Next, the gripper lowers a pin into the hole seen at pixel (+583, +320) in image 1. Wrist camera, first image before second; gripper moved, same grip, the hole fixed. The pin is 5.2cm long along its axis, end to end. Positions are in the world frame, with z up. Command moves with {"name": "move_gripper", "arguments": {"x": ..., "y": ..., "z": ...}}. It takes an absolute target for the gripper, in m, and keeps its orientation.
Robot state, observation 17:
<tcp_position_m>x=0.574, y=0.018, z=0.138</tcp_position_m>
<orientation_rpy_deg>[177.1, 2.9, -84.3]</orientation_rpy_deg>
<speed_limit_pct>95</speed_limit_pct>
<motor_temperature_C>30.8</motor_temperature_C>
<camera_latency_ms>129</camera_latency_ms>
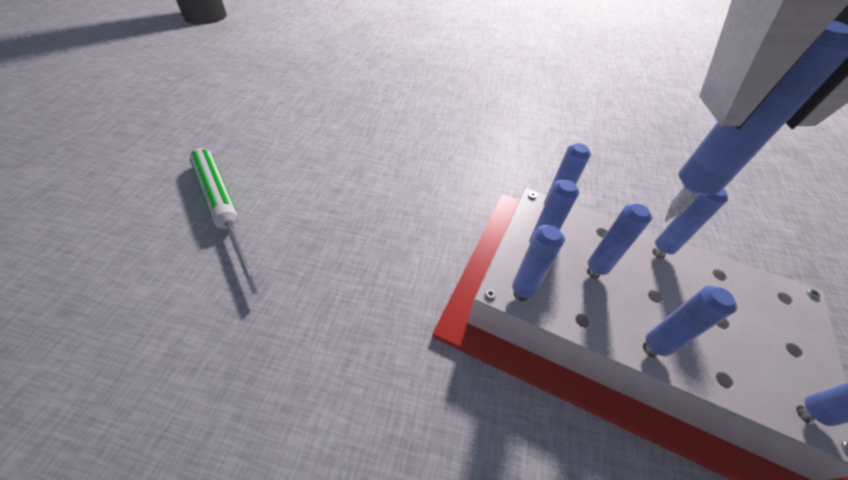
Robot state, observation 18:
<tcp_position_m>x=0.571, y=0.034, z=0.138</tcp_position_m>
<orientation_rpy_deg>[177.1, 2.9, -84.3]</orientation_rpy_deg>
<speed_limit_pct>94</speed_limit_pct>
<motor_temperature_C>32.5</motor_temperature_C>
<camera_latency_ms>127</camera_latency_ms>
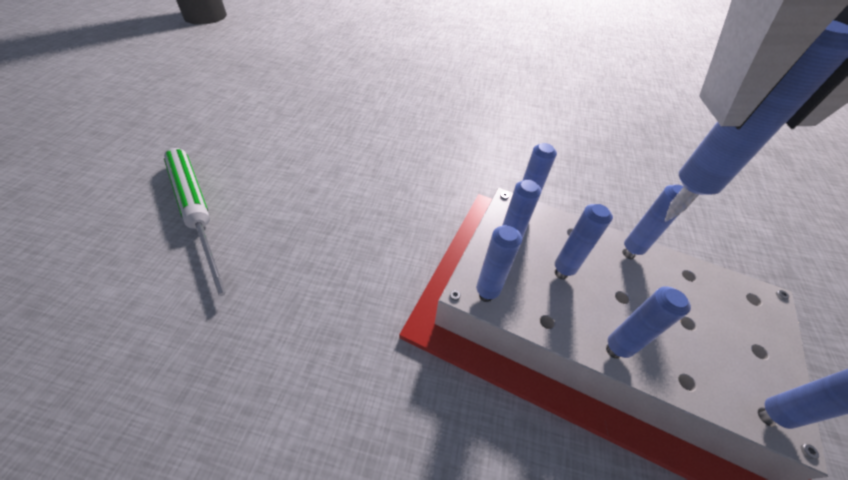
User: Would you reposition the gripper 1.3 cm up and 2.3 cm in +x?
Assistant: {"name": "move_gripper", "arguments": {"x": 0.594, "y": 0.034, "z": 0.151}}
